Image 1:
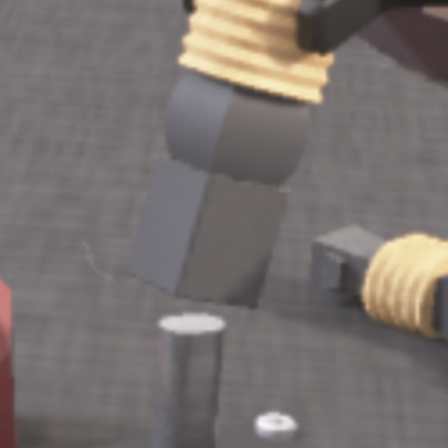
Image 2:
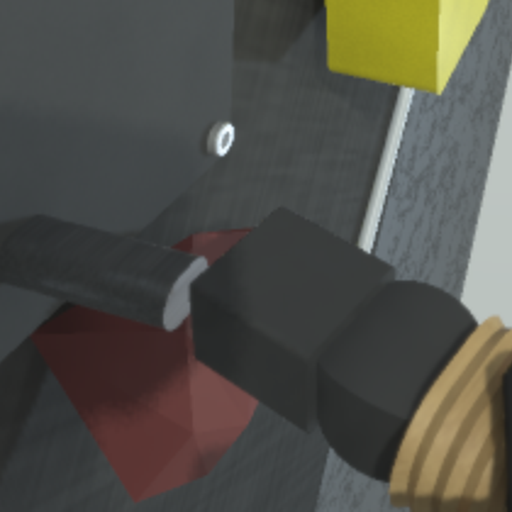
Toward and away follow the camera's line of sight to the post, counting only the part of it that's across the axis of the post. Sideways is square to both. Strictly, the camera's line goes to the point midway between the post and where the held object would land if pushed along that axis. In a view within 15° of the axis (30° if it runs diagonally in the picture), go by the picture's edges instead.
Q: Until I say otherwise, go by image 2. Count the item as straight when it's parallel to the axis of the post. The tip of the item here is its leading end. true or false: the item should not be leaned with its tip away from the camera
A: true
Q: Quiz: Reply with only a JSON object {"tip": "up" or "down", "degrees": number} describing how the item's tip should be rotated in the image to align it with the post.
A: {"tip": "down", "degrees": 12.8}
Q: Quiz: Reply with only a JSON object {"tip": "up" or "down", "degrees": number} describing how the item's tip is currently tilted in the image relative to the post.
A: {"tip": "up", "degrees": 12.8}
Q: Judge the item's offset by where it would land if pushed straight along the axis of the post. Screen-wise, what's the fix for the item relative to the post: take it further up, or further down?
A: Take it further down on the screen.
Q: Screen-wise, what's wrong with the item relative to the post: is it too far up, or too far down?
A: It's too far up on the screen.
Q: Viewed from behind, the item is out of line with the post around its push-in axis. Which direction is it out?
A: Counterclockwise
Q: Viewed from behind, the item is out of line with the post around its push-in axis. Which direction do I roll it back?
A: Clockwise
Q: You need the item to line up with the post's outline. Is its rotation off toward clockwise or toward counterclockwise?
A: It's off toward counterclockwise.
